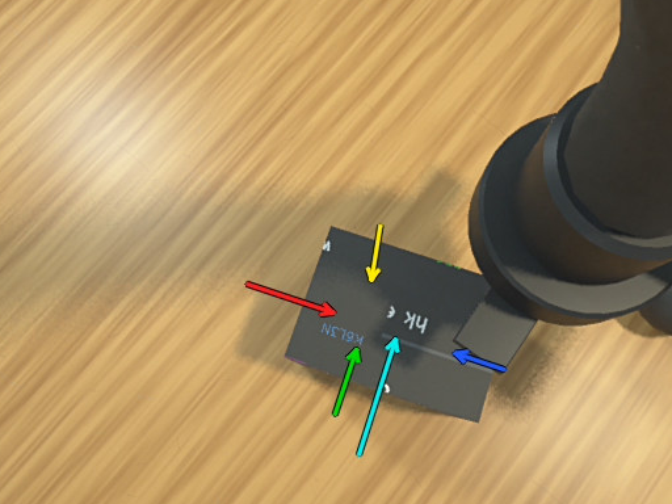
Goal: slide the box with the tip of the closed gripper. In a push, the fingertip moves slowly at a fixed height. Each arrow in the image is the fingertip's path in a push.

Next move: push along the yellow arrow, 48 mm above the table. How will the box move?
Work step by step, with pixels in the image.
The push goes from [380, 225] to [371, 279].
In the image, it goes mostly down.
The center of mass is at [398, 329].
The push's line passes left of the center of mass.
Pushing down, left of the center of mass, turns it counterclockwise.
Answer: It slides, and turns counterclockwise by about 15° (seen from above).
